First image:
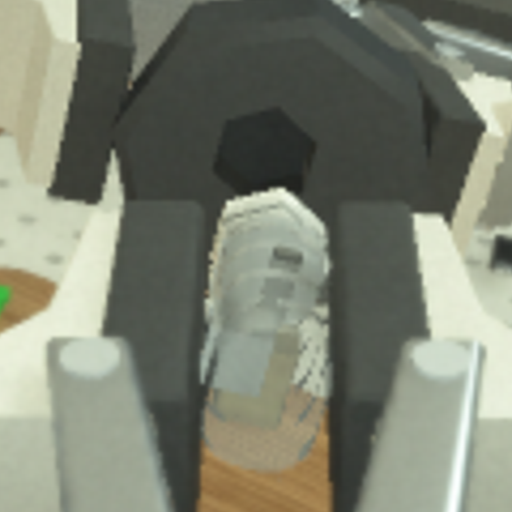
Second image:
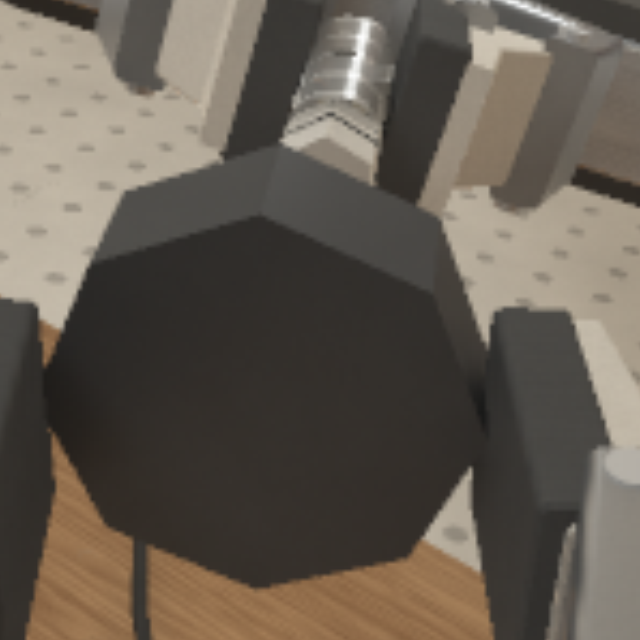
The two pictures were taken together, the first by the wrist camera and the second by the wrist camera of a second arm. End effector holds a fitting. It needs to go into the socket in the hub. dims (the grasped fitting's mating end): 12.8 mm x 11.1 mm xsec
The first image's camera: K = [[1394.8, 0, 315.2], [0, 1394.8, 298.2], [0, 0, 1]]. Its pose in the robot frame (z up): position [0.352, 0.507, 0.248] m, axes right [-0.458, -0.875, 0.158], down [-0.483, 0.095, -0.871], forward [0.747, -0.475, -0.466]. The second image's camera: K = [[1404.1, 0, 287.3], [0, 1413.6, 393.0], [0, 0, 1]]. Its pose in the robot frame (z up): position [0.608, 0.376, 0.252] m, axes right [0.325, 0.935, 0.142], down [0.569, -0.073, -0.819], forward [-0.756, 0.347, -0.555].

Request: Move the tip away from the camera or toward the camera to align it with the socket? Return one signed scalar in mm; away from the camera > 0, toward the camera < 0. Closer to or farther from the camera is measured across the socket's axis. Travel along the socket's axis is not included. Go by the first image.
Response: 1

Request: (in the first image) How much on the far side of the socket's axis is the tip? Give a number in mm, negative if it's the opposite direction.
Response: -1

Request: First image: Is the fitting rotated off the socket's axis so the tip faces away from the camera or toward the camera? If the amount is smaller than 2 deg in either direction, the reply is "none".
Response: none

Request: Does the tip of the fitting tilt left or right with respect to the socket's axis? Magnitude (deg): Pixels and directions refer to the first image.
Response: 0 deg

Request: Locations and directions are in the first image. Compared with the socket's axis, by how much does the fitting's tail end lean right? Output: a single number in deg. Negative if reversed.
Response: 0

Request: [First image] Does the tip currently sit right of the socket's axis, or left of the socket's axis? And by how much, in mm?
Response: 0 mm

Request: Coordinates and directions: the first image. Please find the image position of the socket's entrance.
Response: (264, 157)

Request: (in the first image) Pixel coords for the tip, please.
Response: (267, 237)

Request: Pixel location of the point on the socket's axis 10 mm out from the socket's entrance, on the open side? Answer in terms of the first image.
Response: (264, 186)

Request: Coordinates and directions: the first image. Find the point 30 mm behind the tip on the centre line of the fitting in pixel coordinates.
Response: (267, 371)

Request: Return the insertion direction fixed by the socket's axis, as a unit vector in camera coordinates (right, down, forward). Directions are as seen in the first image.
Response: [-0.03, -0.44, 0.90]

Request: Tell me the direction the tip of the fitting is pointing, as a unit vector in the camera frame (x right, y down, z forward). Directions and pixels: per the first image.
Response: [-0.03, -0.44, 0.90]

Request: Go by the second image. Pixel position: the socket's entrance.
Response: (299, 308)

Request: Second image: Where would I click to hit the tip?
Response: (323, 184)

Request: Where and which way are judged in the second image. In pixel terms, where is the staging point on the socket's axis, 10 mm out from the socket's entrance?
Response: (310, 259)

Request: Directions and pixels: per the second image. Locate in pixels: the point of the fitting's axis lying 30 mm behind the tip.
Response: (348, 82)

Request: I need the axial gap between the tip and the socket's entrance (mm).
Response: 26 mm

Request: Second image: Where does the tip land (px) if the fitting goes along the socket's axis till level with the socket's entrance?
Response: (295, 303)

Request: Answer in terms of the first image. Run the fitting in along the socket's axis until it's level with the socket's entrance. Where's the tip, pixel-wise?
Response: (268, 153)
